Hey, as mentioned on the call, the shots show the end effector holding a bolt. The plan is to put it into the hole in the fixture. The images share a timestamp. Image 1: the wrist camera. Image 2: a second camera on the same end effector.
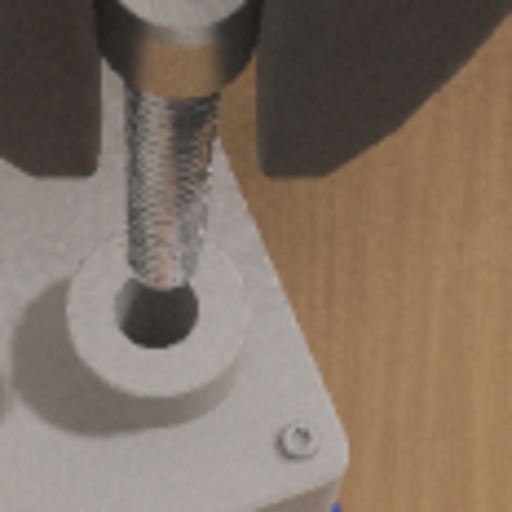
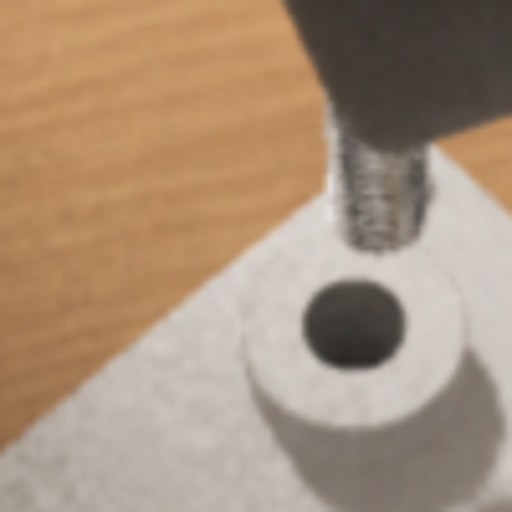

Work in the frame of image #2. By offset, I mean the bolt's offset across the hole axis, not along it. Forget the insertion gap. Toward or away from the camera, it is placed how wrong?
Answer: Too far away from the camera

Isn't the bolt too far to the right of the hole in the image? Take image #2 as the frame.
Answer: Yes
